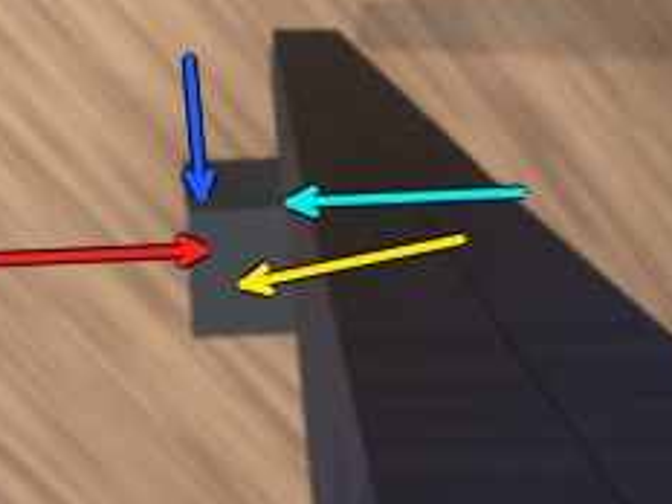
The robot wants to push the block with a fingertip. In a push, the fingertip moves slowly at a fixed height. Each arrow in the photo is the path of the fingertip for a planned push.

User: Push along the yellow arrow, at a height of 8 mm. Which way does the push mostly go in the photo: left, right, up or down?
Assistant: left

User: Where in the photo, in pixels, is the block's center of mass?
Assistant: [249, 244]

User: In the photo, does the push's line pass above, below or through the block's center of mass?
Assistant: Below it

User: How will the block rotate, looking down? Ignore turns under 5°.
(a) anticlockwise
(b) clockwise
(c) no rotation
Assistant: b
